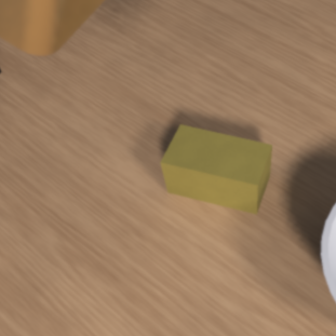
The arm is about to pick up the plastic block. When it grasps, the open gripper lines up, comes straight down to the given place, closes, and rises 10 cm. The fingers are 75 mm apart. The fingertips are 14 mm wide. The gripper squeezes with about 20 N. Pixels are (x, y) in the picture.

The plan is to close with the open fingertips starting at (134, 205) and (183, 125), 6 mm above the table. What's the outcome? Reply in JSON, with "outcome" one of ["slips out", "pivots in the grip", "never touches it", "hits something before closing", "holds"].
{"outcome": "never touches it"}
